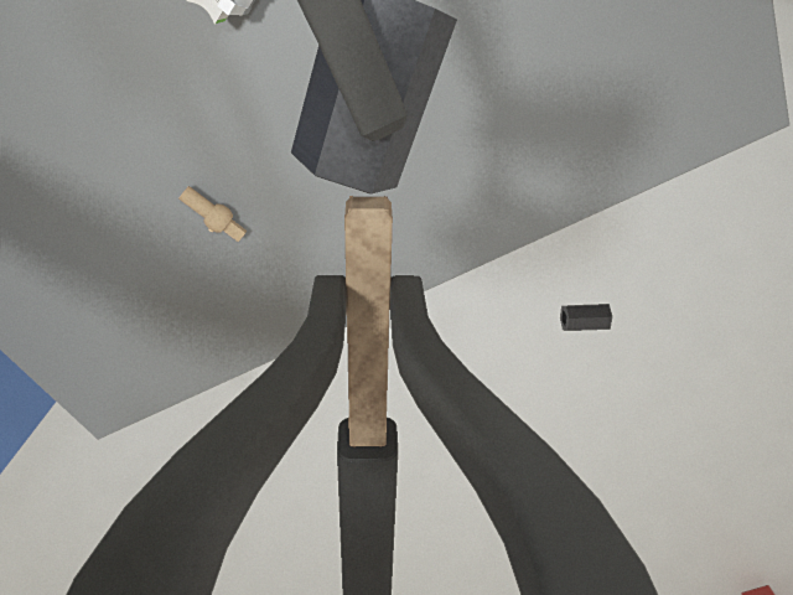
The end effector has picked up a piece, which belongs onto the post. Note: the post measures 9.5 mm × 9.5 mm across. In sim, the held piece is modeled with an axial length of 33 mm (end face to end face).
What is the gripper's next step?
Tilt the piece's rear end 18° left and 4° to the near side, pivoting on its leading end. Twist it 30° clockwise, as seen from its rear end. Move the piece 4.8 mm right and 2.1 mm to the near side. Then push it straight on.

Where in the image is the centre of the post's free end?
(368, 202)

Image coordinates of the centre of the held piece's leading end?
(344, 171)

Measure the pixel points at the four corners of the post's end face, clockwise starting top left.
(349, 194), (387, 195), (388, 210), (348, 210)

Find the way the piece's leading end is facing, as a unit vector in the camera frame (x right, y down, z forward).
[-0.33, 0.84, 0.44]

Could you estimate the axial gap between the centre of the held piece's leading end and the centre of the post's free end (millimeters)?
5.7 mm

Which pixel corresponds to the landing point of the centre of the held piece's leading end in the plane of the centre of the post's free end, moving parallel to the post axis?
(345, 198)

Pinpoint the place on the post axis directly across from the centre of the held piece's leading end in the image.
(368, 175)

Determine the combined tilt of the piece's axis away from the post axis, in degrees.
18°
